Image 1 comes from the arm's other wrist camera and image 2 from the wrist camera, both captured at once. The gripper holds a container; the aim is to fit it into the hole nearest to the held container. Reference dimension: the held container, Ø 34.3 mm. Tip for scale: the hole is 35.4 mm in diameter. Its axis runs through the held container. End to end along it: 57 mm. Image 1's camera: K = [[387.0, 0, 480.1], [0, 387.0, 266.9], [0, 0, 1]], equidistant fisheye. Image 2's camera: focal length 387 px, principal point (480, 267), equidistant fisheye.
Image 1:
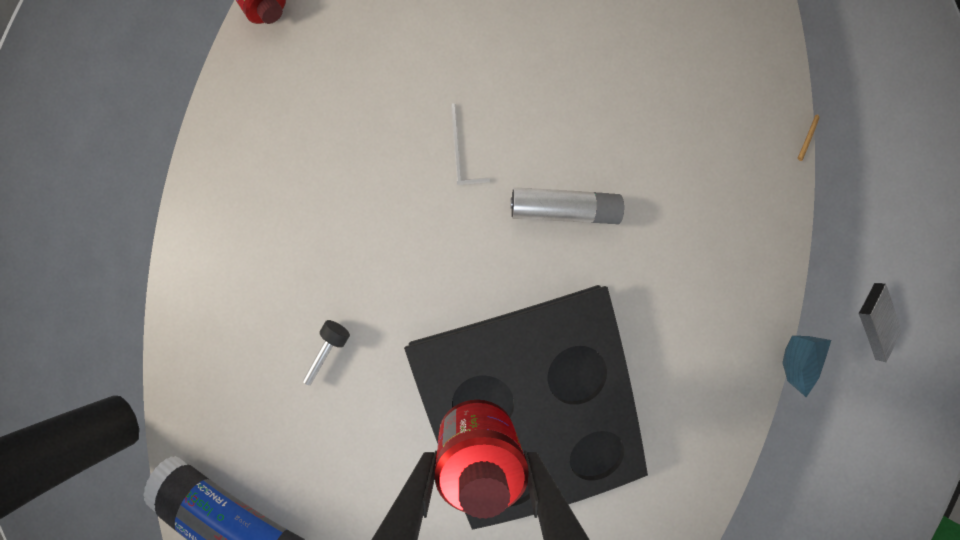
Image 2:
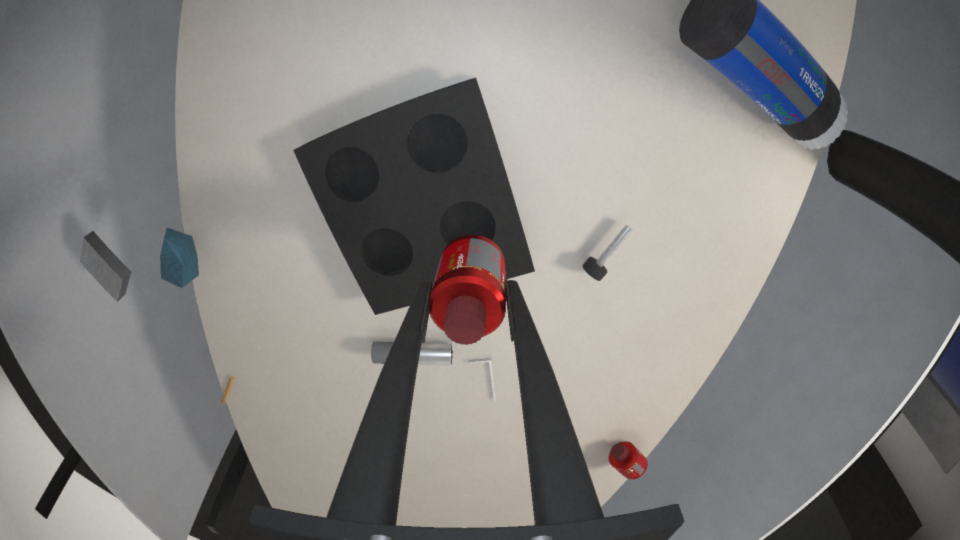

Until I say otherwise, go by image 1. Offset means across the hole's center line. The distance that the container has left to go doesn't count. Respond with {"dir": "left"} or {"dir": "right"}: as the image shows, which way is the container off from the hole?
{"dir": "left"}
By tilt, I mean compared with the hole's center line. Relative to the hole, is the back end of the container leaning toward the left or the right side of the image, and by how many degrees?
Toward the right side, 3 degrees
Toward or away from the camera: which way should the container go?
Away from the camera
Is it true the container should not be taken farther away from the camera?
No
